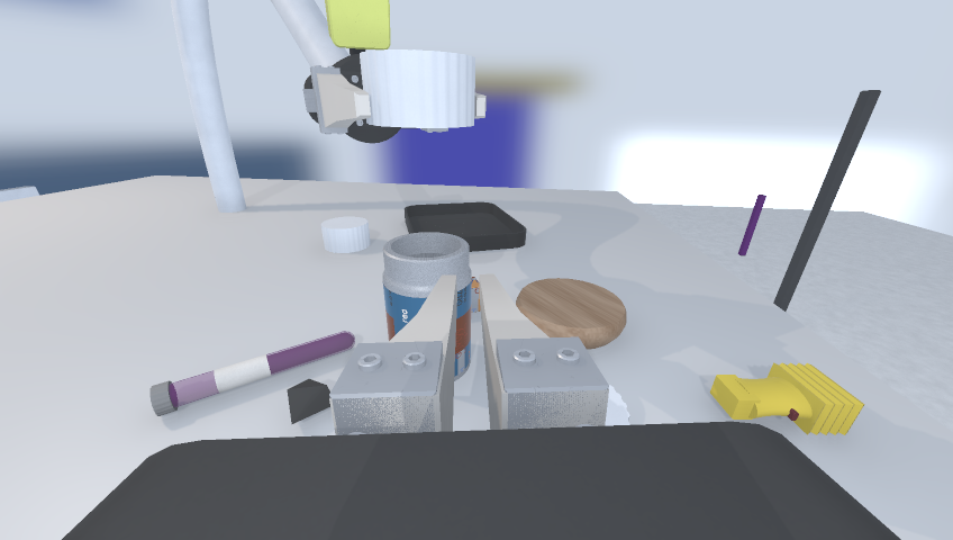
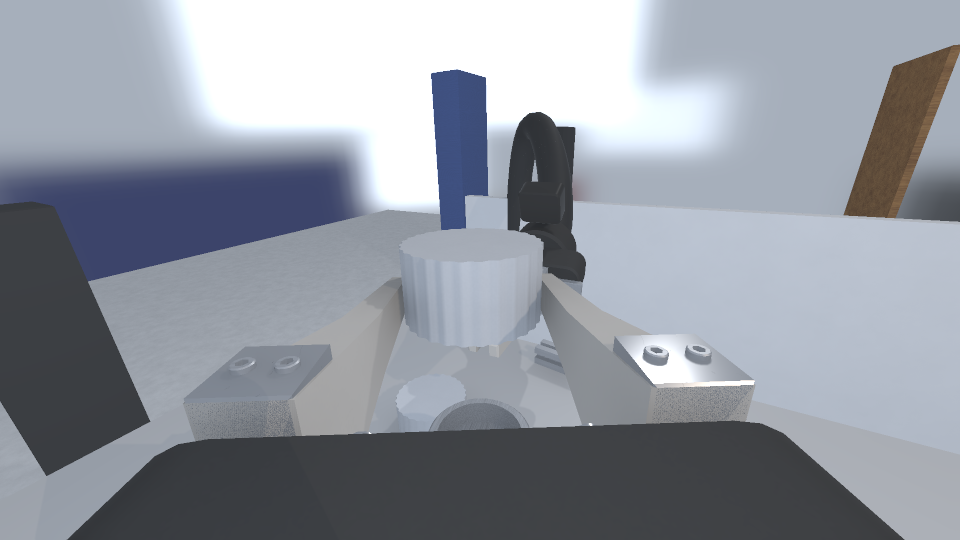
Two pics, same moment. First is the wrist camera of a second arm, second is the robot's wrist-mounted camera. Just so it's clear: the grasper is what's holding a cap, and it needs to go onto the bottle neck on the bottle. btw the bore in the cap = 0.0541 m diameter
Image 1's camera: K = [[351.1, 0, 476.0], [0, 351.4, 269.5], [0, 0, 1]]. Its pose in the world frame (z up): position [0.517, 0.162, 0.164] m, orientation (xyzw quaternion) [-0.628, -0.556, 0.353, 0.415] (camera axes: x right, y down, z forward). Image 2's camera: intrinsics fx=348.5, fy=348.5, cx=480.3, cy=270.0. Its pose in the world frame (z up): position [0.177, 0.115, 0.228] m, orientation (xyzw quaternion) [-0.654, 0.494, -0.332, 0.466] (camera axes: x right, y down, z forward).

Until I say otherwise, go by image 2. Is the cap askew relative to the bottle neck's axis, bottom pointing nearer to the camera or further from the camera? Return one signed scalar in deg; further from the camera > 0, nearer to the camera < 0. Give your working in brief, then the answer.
If it were straight, the cap would be seen about 63° from end-on
It's seen about 65° from end-on
Its top leans 65 - 63 = 2° further from the camera, so its bottom points nearer to the camera
=> -2
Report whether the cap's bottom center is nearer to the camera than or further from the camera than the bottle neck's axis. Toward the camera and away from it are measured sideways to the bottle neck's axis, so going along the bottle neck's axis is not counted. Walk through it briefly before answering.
Image 2: bottom at [473, 312], bottle neck at [479, 432]
Image 1: bottom at [421, 123], bottle neck at [426, 244]
Let g be the gap along the axis, d the offset away from image 2's camera, and s the offset to the right in image 2
s ≈ -0.9 mm
In image 2 it looks 47.4 mm out along the axis: 0.71 g + 0.71 d = 47.4
In image 1 it looks 66.2 mm out along the axis: 0.94 g - 0.32 d - 0.11 s = 66.2
Solving: g = 69.4 mm, d = -2.7 mm
=> Nearer
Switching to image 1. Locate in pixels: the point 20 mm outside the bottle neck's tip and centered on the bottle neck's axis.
[425, 213]
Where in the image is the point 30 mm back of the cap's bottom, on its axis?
[419, 60]
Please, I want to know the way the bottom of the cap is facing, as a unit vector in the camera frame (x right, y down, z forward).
[-0.02, 0.90, 0.44]
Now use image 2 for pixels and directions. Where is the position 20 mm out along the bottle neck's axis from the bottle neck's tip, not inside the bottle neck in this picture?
[478, 400]
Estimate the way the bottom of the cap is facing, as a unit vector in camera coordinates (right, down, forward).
[0.01, 0.95, 0.31]
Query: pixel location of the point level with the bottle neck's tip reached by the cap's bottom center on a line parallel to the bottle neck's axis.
[477, 436]
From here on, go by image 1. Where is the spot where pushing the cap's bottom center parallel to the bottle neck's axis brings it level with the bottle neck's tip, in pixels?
[426, 243]
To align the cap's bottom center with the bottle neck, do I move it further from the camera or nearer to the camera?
Nearer
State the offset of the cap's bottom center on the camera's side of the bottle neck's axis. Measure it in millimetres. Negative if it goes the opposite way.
-2.5
